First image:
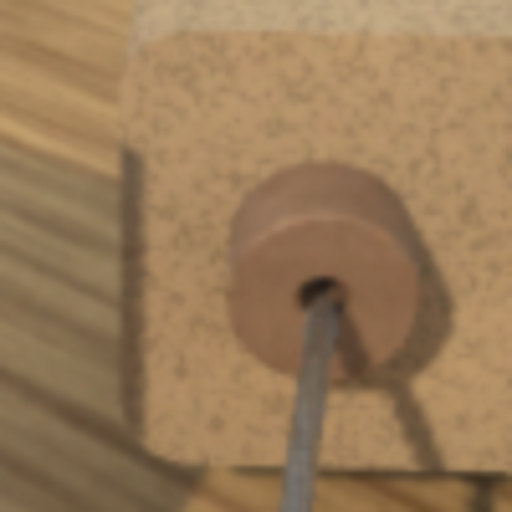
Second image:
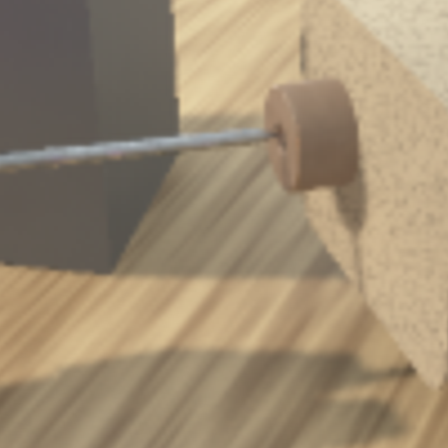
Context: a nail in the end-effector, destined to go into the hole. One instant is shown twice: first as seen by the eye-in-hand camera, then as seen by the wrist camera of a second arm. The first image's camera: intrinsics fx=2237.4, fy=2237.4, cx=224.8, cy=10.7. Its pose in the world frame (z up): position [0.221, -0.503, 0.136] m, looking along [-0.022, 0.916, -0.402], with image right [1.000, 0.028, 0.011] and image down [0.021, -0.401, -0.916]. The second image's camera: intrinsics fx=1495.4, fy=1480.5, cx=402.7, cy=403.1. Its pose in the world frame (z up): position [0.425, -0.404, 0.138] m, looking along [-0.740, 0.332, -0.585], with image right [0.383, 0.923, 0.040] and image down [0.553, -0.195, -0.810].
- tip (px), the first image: (325, 292)
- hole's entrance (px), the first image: (324, 301)
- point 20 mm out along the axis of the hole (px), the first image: (327, 436)
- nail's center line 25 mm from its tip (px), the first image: (301, 463)
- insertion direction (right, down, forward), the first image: [0.03, -0.40, 0.92]
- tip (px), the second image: (279, 134)
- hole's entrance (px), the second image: (280, 139)
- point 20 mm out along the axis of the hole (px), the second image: (152, 157)
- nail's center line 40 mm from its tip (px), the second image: (11, 161)
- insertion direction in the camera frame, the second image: [0.92, -0.19, 0.33]
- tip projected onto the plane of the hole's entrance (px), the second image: (280, 133)
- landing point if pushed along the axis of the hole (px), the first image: (325, 291)

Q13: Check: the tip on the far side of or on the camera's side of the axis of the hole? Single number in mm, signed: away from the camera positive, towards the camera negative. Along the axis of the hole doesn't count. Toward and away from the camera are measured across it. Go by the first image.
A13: -1.0

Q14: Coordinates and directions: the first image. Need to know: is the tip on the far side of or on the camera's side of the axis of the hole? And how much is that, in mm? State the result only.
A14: camera's side, 1.0 mm

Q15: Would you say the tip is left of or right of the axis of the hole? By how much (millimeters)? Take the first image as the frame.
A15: right, 0.1 mm

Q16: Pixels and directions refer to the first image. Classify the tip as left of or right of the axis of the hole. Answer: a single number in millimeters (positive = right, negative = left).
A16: +0.1

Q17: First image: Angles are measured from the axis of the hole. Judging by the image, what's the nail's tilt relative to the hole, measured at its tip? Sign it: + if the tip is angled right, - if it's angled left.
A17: 5°

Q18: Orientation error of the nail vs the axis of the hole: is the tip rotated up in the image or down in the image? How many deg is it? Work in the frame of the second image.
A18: down, 2°

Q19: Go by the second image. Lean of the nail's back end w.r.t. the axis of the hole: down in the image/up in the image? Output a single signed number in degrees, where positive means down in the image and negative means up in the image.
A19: -2
